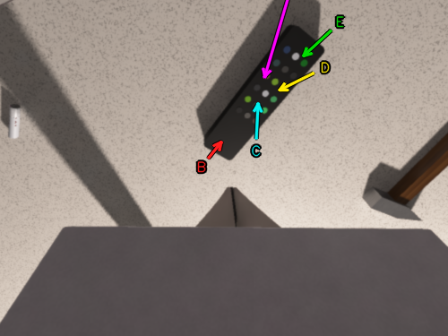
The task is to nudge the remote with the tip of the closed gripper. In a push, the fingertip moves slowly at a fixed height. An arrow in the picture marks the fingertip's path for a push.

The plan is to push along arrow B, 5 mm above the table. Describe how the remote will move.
It slides along with almost no turn.
